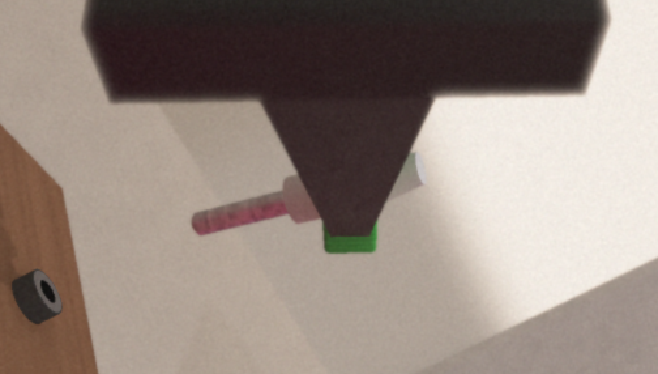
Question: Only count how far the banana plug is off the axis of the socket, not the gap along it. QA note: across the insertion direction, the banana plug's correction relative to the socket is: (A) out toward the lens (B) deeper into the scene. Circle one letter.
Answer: B
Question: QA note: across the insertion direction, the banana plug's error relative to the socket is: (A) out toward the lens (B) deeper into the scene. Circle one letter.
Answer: A
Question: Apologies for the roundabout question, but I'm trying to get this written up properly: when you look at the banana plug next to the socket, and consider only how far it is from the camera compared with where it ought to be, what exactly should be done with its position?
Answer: Move it farther from the camera
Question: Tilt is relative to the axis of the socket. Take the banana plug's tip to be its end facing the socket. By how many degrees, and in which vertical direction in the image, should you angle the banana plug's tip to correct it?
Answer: 11° down
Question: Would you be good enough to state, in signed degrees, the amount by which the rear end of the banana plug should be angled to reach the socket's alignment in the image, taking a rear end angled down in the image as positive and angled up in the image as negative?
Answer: -11°
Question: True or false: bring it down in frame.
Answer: False
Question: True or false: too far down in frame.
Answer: True
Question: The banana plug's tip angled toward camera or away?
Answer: away
